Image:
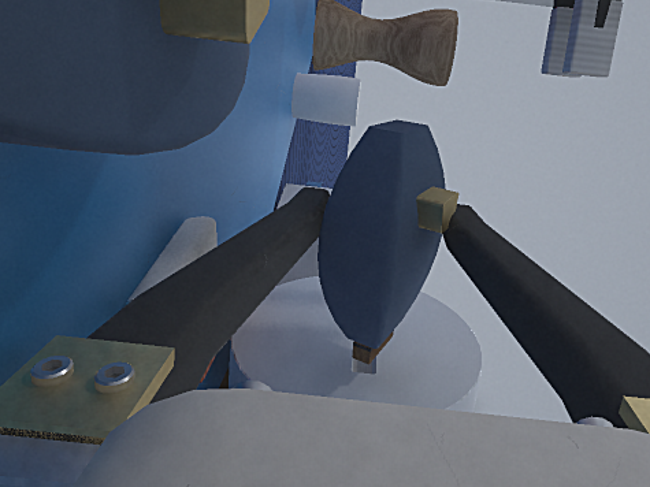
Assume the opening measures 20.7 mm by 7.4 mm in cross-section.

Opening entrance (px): (364, 353)
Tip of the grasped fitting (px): (373, 347)
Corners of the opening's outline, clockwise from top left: (355, 336), (374, 338), (374, 372), (353, 370)
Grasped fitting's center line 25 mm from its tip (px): (381, 282)
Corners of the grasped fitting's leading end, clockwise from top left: (376, 331), (391, 337), (369, 364), (352, 358)
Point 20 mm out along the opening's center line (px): (370, 304)
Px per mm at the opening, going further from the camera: 1.7
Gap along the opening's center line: 7 mm
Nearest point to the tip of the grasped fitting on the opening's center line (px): (366, 336)
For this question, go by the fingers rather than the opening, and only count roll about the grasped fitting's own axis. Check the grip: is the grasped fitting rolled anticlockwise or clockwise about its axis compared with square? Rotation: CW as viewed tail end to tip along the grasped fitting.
Clockwise
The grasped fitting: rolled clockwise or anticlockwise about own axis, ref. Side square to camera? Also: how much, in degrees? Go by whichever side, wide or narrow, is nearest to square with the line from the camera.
22 deg clockwise
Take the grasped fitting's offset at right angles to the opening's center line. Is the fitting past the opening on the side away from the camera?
No
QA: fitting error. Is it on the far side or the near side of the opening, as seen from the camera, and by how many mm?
Near side, 6 mm
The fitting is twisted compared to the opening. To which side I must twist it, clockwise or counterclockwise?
Counterclockwise
